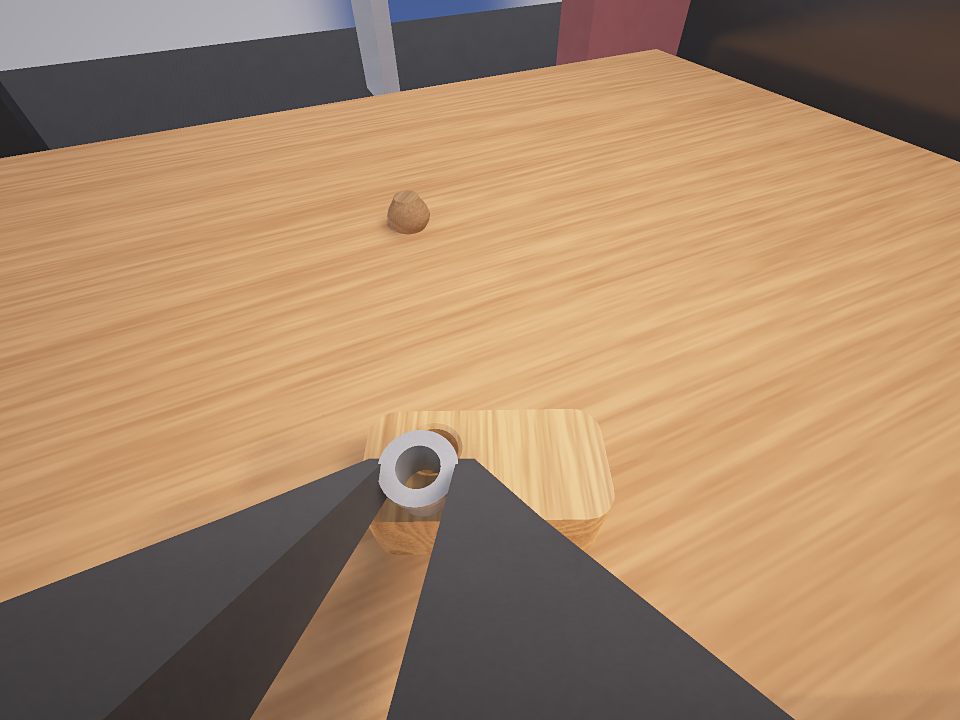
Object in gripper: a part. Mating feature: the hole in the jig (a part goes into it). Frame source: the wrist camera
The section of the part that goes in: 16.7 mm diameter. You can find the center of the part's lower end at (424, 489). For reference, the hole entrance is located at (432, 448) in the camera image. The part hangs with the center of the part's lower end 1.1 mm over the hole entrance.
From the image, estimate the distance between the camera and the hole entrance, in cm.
15.3 cm
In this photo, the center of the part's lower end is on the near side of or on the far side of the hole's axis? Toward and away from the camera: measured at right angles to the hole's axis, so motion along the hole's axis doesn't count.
Near side
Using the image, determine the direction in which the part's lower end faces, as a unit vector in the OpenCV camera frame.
[0.00, 0.58, 0.82]
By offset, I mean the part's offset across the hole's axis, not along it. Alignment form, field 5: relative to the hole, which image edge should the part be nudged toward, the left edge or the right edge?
Right edge
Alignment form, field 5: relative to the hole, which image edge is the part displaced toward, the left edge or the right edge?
Left edge
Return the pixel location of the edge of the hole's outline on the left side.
(407, 454)
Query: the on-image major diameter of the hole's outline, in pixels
52 px
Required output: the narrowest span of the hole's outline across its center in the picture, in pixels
44 px
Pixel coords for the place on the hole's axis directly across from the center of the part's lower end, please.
(432, 446)
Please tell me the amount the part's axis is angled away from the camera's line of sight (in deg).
20°
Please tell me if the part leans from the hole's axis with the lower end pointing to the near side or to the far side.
Far side
